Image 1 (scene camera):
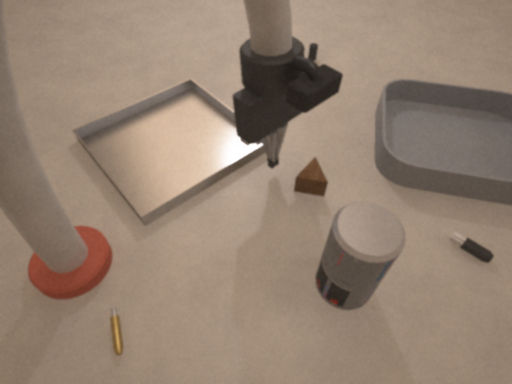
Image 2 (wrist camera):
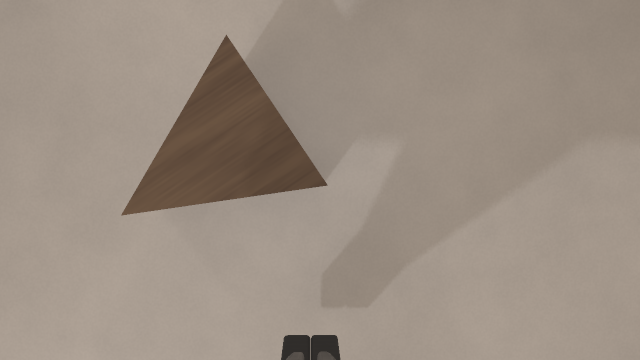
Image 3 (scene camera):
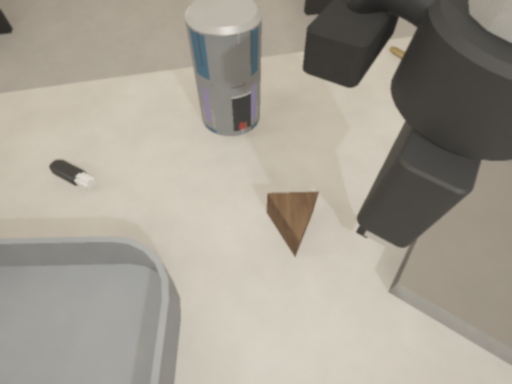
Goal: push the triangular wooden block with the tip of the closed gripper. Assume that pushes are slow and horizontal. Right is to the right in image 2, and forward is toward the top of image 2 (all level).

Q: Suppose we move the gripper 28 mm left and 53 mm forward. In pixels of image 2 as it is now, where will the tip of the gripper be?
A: (208, 161)

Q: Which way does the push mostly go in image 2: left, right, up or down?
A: up

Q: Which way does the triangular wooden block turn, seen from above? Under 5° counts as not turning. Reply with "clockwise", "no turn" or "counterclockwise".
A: clockwise

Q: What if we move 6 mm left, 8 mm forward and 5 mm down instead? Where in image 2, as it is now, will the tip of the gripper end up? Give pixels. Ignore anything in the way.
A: (290, 318)

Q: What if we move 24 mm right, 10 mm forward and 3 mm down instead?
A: (395, 312)
